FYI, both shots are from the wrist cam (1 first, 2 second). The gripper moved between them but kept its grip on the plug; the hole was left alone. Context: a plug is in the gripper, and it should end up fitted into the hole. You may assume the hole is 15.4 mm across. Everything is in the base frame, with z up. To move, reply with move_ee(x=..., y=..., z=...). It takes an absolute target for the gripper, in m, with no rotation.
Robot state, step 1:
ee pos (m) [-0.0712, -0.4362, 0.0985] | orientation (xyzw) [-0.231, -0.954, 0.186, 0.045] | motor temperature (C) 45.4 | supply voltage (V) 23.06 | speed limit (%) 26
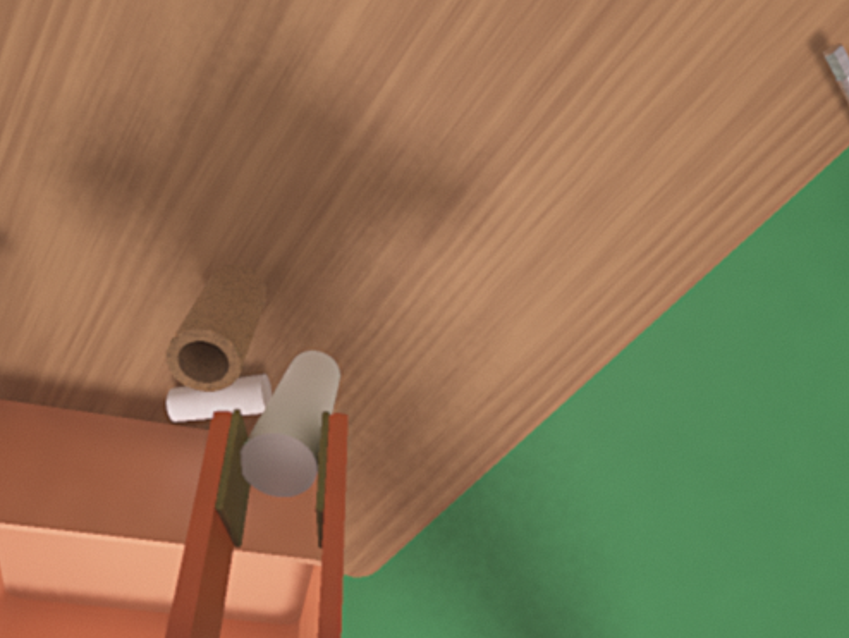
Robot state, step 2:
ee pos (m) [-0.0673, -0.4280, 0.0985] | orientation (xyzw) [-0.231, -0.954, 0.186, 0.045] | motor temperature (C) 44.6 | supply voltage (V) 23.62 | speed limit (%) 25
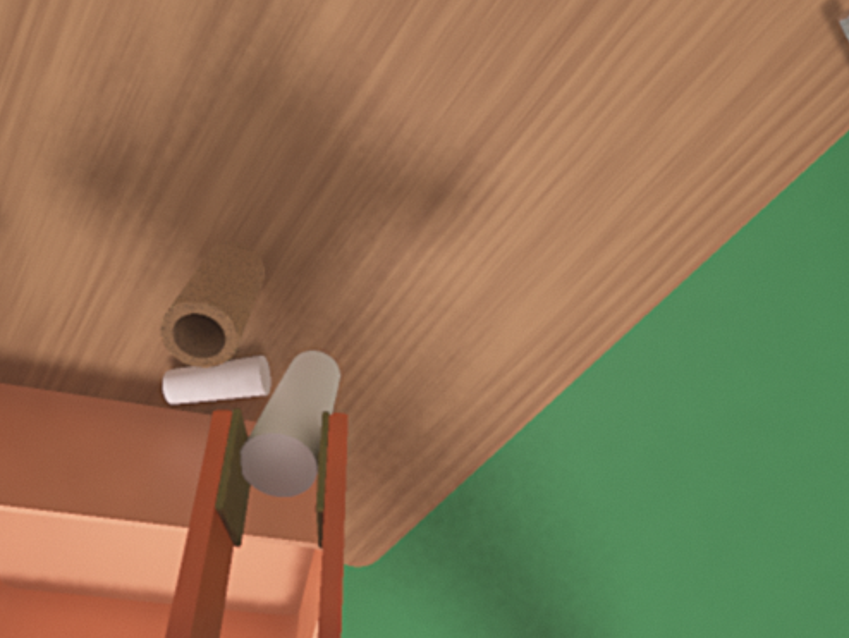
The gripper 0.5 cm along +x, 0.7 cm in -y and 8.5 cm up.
move_ee(x=-0.0623, y=-0.4350, z=0.1835)
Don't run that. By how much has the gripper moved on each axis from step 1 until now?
[0.0039, 0.0082, 0.0000]
